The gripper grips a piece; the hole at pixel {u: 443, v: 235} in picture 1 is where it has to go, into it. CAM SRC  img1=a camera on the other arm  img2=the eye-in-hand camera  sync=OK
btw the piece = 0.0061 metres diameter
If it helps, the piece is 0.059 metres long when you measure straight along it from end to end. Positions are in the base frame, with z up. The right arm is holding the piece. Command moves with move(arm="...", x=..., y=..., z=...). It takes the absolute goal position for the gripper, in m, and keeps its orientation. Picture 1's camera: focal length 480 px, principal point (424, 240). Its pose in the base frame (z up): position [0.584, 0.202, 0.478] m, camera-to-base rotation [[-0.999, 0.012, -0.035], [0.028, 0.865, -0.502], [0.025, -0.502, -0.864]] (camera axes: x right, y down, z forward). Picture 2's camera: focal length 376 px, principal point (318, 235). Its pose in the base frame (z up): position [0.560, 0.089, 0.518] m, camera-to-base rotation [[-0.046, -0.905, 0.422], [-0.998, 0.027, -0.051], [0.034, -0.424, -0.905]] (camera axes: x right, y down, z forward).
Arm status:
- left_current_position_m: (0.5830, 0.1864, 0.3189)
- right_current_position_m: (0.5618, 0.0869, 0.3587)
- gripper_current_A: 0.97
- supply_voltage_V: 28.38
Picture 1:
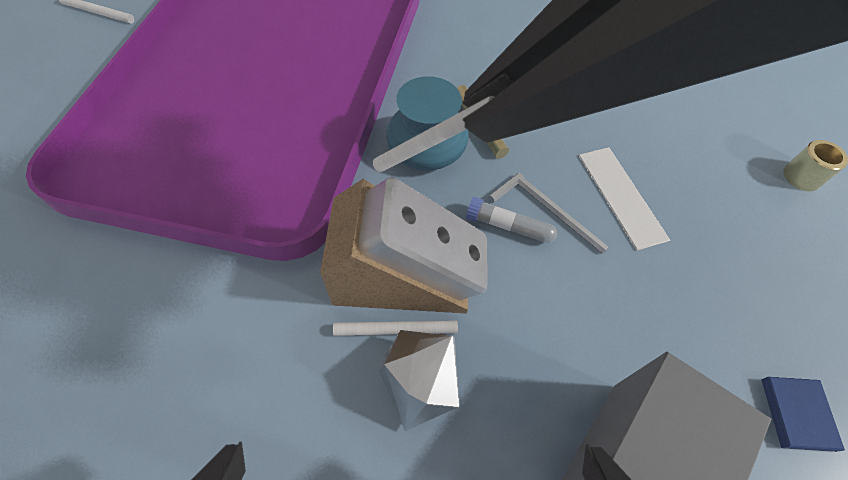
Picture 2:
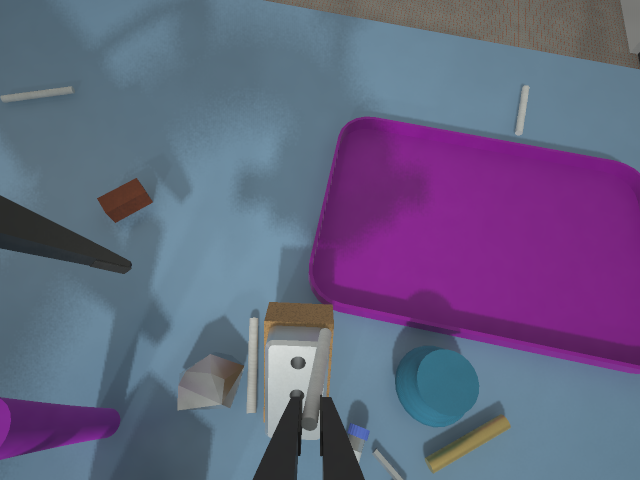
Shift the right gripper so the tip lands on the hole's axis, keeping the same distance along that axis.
move(arm="right", x=0.5329, y=0.1028, z=0.3304)
